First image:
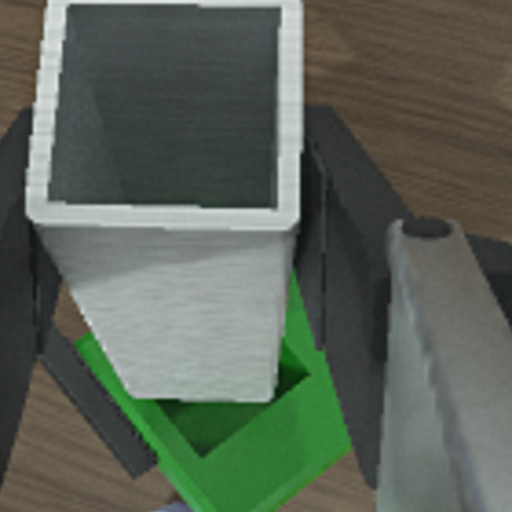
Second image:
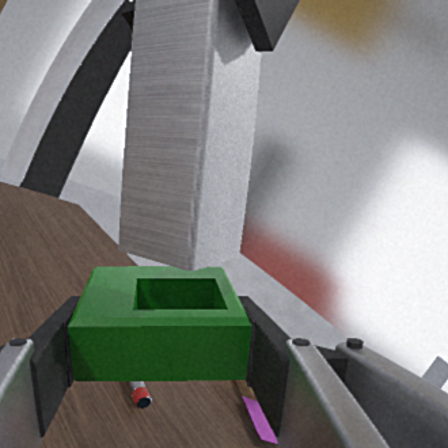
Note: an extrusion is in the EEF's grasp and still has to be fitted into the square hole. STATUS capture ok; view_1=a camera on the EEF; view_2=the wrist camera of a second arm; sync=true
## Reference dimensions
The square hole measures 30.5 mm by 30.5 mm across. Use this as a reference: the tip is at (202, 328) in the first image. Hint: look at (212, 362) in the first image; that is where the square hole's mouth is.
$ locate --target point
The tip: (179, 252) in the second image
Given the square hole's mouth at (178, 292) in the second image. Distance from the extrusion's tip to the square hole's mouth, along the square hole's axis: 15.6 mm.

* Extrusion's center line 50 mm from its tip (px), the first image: (191, 255)
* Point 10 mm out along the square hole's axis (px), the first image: (213, 350)
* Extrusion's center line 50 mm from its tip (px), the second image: (193, 99)
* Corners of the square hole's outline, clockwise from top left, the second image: (136, 278), (215, 278), (228, 309), (133, 309)
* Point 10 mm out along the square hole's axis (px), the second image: (179, 265)
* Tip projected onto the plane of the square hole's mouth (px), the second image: (178, 296)
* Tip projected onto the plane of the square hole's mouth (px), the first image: (201, 349)
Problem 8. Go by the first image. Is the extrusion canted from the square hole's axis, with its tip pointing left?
No
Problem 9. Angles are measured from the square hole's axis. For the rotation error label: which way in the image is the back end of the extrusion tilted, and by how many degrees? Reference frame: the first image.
Left, 2.4°
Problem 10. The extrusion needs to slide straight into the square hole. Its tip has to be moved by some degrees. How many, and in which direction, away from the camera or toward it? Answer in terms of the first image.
3.7 degrees, toward the camera.
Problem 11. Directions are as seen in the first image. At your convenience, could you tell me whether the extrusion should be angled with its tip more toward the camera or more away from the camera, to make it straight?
Toward
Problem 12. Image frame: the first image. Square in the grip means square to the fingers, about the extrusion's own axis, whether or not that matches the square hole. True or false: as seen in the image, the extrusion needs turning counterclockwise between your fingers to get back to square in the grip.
True
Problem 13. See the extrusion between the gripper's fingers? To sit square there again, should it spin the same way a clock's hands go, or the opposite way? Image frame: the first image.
It should spin the opposite way to a clock's hands, by 3.7°.
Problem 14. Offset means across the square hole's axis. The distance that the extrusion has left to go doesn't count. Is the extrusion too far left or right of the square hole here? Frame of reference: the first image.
left
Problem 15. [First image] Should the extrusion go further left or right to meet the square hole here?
right
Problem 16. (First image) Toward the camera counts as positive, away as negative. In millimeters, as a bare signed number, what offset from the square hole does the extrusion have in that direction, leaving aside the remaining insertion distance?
-3
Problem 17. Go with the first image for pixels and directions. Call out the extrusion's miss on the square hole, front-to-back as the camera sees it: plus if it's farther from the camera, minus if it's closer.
+3 mm
